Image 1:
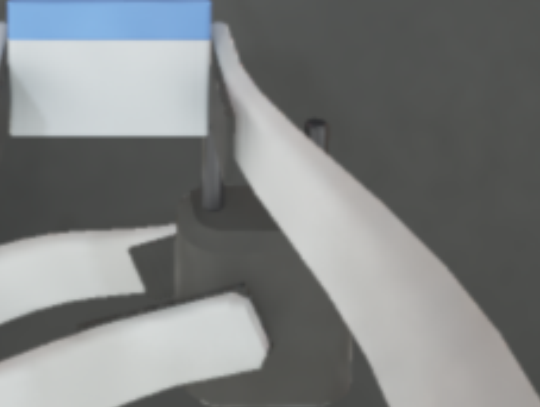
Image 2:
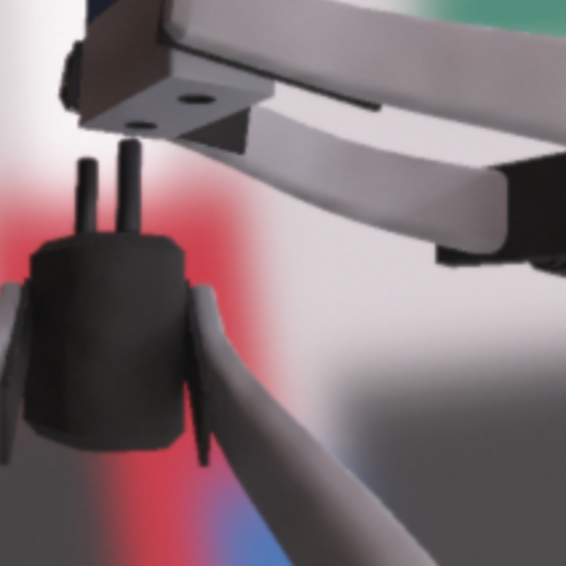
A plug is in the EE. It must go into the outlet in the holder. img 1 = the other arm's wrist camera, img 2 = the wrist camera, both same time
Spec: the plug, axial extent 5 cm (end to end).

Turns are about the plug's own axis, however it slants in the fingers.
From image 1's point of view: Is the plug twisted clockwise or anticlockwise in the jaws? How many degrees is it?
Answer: anticlockwise, 24°
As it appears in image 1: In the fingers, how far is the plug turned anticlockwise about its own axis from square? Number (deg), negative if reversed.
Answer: +24
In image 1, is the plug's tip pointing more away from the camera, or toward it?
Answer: toward
